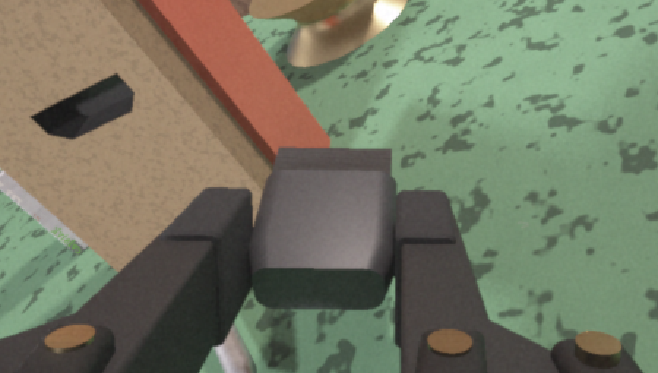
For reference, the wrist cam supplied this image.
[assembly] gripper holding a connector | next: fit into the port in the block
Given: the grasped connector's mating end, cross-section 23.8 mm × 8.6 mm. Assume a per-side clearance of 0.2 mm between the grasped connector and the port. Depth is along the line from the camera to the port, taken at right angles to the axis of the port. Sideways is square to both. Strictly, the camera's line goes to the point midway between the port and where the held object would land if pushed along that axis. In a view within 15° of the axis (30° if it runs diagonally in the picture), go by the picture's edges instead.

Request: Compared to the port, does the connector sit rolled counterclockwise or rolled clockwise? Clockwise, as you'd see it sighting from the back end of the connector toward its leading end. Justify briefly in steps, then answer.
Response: Across its leading end, its midline runs from [280, 162] to [392, 163]
Matched to the port, that would run from [289, 182] to [385, 142]
So it's rolled about 28° clockwise
So: Clockwise

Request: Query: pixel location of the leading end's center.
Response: [336, 162]

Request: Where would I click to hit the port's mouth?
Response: [87, 110]

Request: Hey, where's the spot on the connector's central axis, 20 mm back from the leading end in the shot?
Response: [326, 230]

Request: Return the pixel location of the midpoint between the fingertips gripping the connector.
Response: [325, 237]

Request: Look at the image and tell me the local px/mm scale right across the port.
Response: 5.1

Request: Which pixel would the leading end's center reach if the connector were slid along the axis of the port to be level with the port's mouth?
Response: [338, 147]

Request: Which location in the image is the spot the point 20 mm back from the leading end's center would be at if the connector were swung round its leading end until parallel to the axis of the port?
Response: [326, 230]
